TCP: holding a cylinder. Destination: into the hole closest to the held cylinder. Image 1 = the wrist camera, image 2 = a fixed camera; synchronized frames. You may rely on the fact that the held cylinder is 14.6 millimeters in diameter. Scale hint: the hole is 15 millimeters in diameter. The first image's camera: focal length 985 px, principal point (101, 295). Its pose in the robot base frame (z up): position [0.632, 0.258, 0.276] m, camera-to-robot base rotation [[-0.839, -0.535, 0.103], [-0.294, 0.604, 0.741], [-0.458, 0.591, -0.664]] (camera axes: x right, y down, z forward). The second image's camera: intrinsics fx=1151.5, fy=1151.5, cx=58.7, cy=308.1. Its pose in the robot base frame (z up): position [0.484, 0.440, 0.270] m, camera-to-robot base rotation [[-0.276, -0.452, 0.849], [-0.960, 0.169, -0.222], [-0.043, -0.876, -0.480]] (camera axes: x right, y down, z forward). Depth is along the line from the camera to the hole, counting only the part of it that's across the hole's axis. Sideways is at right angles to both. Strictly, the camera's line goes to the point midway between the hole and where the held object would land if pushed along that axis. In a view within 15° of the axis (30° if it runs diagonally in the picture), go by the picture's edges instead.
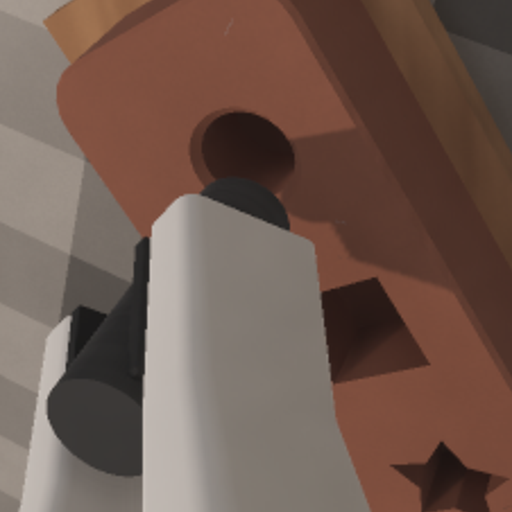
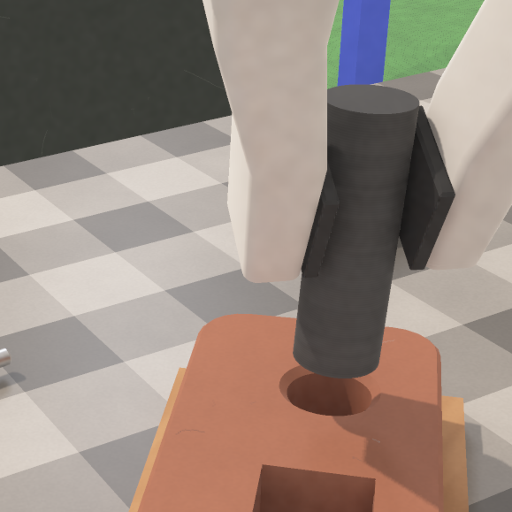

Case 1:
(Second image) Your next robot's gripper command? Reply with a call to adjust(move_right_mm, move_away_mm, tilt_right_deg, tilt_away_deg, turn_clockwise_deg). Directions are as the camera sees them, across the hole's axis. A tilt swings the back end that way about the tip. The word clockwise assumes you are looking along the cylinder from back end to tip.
adjust(-0.6, 5.1, -2, -1, 0)
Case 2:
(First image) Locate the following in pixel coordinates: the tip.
(241, 221)
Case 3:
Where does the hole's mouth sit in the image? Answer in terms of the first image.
(243, 160)
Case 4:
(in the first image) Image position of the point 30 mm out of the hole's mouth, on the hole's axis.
(160, 275)
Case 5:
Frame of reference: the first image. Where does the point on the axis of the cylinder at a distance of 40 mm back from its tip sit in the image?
(124, 396)
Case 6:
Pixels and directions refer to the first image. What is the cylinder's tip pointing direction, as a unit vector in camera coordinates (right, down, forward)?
[0.44, -0.57, 0.70]
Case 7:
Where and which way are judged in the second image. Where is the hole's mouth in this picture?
(329, 388)
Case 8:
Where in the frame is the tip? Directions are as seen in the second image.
(335, 356)
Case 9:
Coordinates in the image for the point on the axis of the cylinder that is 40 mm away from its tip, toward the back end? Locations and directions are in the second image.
(365, 135)
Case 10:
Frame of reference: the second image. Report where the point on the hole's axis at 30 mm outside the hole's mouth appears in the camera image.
(342, 237)
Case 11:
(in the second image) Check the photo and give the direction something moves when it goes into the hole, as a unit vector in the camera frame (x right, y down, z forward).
[0.04, 0.88, 0.48]
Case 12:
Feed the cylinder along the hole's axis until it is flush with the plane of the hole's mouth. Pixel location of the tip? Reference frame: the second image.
(331, 403)
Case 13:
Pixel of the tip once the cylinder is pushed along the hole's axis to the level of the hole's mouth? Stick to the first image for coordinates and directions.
(264, 186)
